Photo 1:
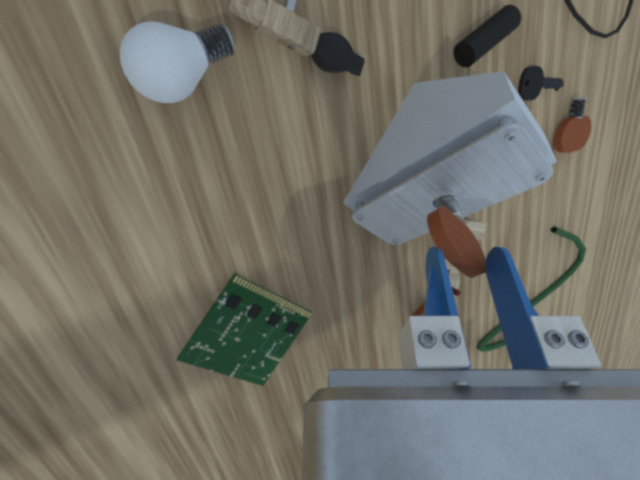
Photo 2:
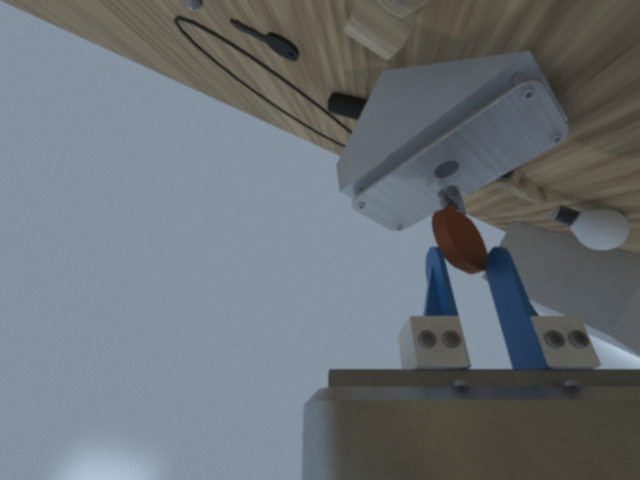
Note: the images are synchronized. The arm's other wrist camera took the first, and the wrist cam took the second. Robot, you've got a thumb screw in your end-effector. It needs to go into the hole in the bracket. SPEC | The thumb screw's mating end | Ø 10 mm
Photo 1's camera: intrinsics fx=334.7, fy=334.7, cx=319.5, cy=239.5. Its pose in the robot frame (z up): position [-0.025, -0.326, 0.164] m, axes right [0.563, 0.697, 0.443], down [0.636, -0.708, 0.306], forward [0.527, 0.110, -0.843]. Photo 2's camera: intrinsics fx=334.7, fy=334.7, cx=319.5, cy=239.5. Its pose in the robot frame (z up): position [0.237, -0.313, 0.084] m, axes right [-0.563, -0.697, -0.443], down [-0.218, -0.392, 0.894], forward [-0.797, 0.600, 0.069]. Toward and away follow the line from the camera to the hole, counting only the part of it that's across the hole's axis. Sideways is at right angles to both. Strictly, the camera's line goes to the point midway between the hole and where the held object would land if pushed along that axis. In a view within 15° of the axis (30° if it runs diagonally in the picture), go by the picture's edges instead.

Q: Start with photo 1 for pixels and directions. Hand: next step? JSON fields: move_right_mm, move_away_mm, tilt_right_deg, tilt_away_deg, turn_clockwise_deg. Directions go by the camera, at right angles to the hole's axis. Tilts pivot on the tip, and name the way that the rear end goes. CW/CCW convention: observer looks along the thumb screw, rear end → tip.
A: {"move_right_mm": -1.4, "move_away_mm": 8.3, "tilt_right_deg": -4, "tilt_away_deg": 5, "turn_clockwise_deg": 0}
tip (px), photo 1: (446, 200)
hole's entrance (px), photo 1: (443, 202)
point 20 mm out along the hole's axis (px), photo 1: (448, 235)
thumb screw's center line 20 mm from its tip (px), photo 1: (454, 231)
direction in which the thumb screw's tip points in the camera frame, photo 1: [0.04, -0.77, 0.63]
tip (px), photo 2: (448, 190)
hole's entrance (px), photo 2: (447, 170)
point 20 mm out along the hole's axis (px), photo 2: (460, 204)
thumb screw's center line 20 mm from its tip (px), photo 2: (458, 228)
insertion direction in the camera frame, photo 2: [-0.07, -0.84, 0.54]
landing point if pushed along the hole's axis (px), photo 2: (445, 182)
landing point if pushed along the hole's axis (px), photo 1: (444, 192)
